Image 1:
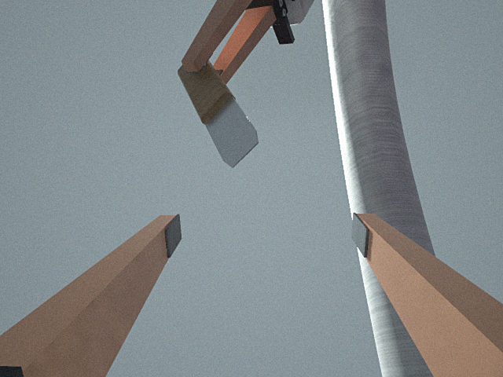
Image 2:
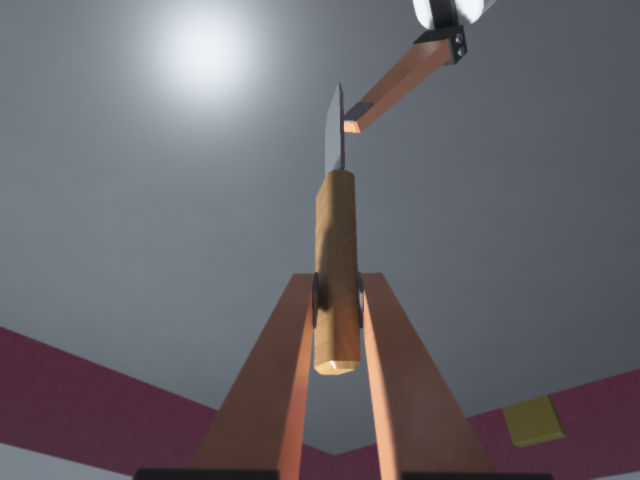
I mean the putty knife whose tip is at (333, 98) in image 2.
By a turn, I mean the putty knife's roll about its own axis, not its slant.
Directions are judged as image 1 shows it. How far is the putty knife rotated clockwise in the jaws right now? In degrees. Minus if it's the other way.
-16

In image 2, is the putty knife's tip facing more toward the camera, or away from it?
away

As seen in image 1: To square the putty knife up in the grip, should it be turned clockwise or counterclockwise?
clockwise
